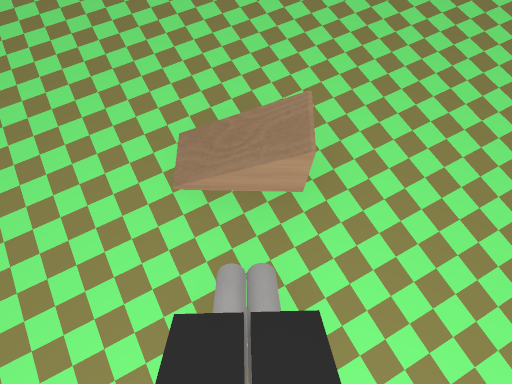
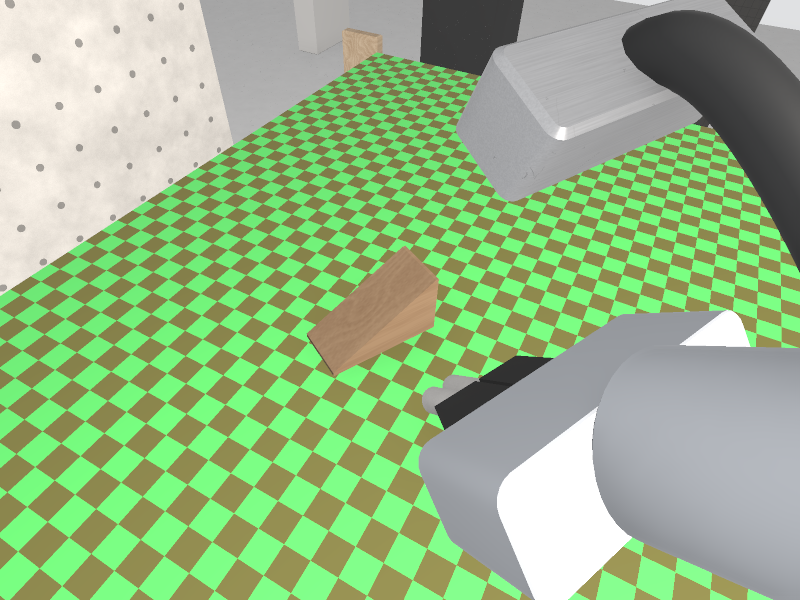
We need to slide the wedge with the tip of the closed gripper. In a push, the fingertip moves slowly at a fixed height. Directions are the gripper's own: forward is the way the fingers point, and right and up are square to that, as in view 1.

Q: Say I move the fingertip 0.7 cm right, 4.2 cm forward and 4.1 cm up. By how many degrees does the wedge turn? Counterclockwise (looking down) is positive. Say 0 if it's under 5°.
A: 0

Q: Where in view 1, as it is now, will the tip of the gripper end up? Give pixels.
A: [257, 160]

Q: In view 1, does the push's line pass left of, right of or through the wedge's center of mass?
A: Through it
